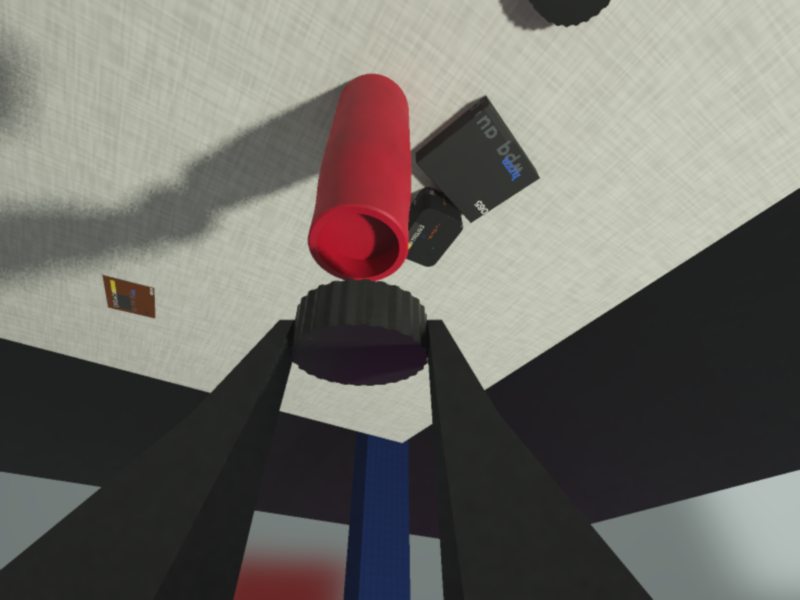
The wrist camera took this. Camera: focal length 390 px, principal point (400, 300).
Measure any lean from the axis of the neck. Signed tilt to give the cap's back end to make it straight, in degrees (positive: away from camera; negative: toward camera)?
-8°
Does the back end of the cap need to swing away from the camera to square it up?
No
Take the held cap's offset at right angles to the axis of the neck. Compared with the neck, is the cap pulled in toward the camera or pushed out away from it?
Pushed out
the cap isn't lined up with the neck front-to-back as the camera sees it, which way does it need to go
forward, toward the camera
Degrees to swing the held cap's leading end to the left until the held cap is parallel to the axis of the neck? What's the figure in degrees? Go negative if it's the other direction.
-1
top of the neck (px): (358, 248)
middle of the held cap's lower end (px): (362, 317)
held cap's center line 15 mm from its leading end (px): (359, 357)
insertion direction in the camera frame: [0.00, -0.73, 0.68]
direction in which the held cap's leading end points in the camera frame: [0.00, -0.82, 0.57]
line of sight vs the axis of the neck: 40 degrees
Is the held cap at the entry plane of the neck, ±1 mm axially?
no
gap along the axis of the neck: 31.6 mm
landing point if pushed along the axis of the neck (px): (367, 257)
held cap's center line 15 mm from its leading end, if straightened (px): (359, 354)
